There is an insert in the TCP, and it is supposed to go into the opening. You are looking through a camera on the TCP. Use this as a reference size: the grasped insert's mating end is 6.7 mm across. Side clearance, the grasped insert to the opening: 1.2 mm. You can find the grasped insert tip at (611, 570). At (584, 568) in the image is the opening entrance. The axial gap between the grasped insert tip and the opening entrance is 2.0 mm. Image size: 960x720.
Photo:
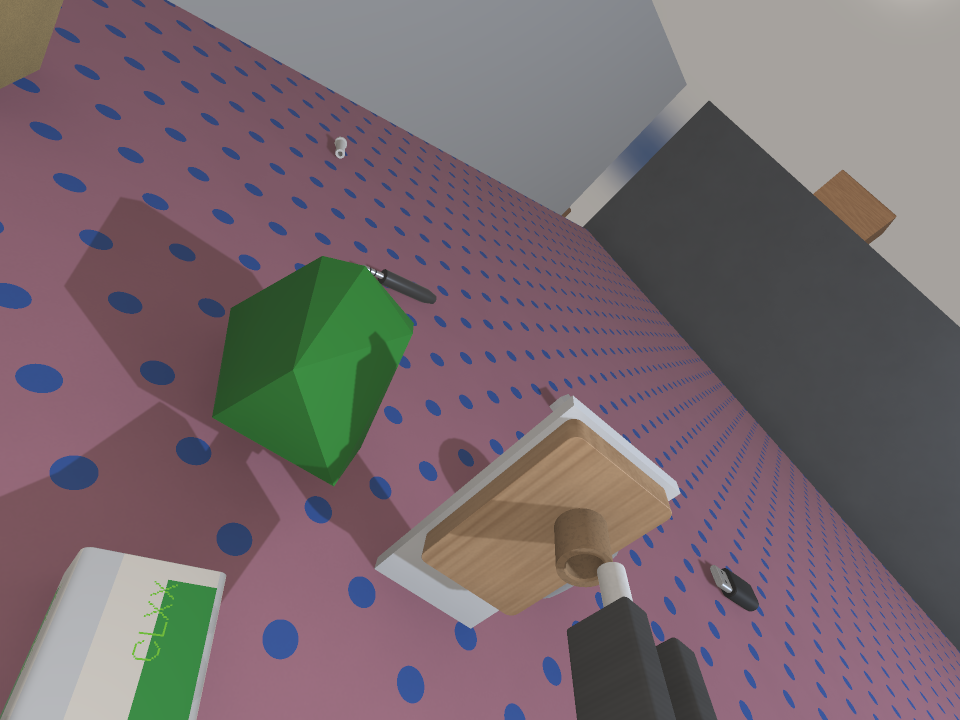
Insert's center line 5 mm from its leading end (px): (615, 589)
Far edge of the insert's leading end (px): (611, 579)
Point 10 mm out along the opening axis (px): (588, 604)
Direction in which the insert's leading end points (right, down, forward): [0.02, -0.54, 0.84]
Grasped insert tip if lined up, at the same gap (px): (585, 575)
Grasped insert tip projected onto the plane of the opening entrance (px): (609, 563)

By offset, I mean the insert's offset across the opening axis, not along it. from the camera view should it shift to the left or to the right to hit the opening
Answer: to the left

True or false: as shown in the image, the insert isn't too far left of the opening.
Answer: True

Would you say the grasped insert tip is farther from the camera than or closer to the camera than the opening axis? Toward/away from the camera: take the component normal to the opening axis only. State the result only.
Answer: Closer

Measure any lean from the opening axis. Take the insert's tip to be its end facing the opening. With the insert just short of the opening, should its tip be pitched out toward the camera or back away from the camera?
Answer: Back away from the camera

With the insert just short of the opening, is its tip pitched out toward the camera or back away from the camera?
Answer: Out toward the camera

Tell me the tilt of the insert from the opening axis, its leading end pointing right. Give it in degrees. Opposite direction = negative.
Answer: -3

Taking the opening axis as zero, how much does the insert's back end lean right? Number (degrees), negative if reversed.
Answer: 3
